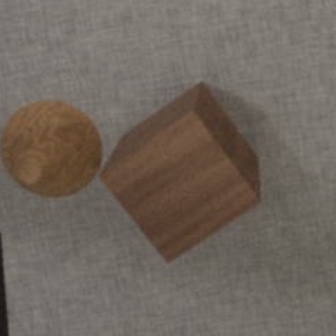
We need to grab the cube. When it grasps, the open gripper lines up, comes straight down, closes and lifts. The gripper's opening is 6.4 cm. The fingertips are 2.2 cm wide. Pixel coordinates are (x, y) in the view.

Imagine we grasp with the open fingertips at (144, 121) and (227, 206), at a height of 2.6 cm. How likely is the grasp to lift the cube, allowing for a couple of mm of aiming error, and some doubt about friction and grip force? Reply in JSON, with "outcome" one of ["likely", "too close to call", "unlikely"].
{"outcome": "likely"}
